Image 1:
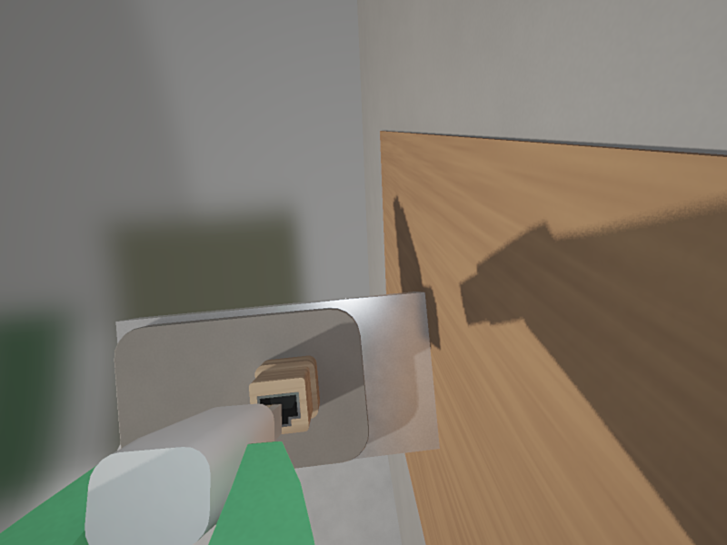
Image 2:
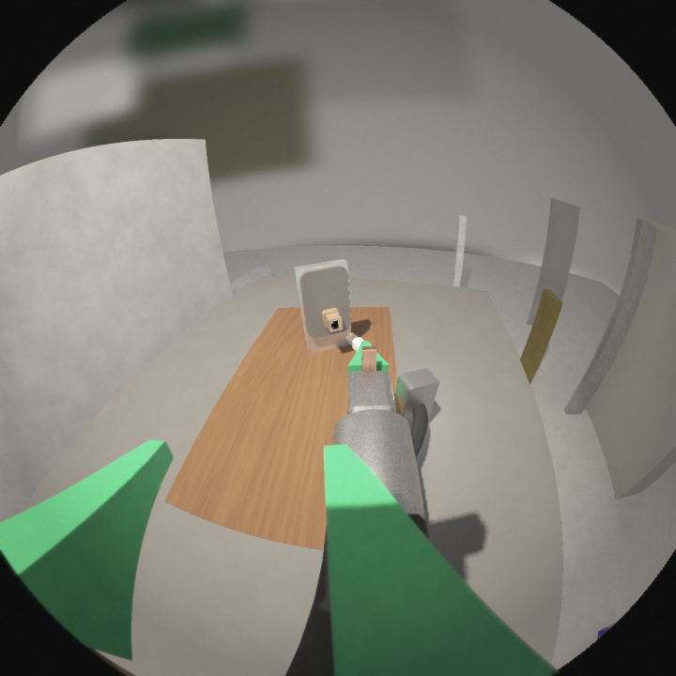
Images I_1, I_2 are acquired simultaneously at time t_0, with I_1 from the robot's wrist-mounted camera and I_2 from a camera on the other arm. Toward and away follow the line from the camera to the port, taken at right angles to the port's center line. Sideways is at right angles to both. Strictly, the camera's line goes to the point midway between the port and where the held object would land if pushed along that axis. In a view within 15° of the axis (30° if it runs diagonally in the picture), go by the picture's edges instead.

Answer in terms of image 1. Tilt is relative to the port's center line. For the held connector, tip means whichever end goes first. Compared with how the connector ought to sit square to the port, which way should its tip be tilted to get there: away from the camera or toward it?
Toward it

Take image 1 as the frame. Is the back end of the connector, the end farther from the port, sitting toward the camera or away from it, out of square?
Toward the camera

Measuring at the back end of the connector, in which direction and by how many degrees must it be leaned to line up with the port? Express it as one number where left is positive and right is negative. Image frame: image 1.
-7°

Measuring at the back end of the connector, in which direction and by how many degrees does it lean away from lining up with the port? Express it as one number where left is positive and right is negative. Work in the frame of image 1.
+7°

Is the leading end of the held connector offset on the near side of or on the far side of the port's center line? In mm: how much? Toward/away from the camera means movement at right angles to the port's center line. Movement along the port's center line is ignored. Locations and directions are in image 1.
7.6 mm to the near side

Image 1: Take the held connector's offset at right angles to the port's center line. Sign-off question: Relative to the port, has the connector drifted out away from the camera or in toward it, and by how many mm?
In toward the camera, 7.6 mm
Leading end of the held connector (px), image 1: (257, 420)
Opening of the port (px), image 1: (278, 407)
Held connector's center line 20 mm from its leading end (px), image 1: (229, 441)
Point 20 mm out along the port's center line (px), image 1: (265, 433)
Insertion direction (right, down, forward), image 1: [-0.06, 0.03, 1.00]
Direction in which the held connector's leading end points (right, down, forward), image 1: [-0.03, 0.22, 0.98]
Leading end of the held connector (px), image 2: (349, 337)
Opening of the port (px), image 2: (335, 324)
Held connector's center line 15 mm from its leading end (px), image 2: (356, 342)
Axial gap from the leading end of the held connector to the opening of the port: 32.1 mm
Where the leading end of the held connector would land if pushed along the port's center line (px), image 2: (341, 324)
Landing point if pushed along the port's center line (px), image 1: (281, 382)
